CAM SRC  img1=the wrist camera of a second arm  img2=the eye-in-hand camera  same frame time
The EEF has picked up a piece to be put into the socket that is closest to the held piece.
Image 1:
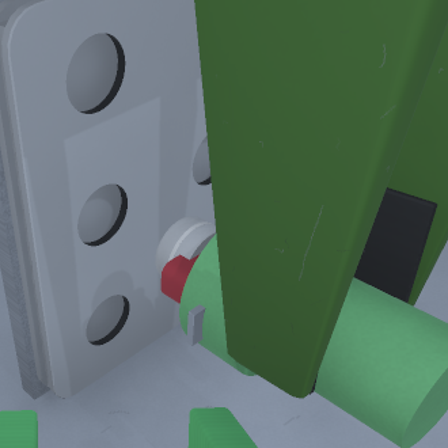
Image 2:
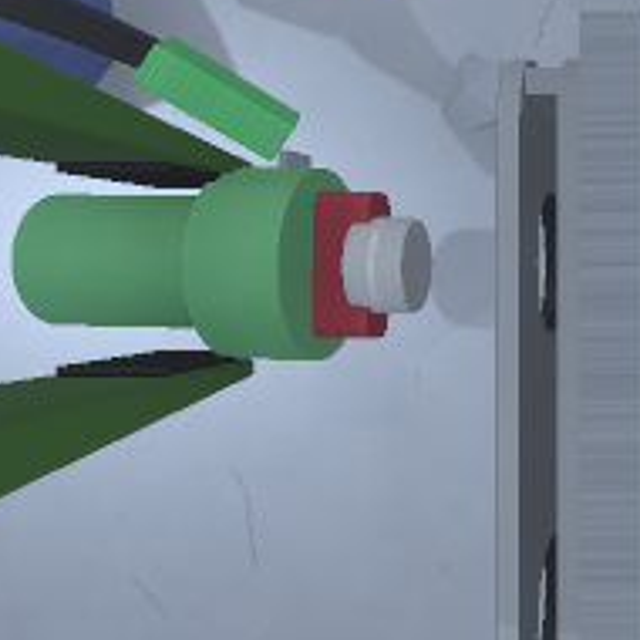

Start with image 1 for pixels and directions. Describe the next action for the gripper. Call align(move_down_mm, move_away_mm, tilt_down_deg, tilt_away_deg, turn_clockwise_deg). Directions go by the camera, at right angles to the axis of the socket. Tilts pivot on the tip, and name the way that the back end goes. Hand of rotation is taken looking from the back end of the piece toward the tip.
align(2.5, 2.1, -1, 1, 0)
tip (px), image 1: [178, 246]
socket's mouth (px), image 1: [103, 215]
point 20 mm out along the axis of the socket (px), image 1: [153, 244]
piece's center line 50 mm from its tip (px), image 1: [363, 351]
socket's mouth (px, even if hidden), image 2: [577, 264]
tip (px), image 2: [417, 266]
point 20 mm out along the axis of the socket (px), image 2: [468, 264]
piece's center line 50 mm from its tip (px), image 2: [146, 261]
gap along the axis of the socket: 28 mm
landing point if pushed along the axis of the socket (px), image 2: [574, 266]
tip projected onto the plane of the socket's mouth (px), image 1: [103, 205]
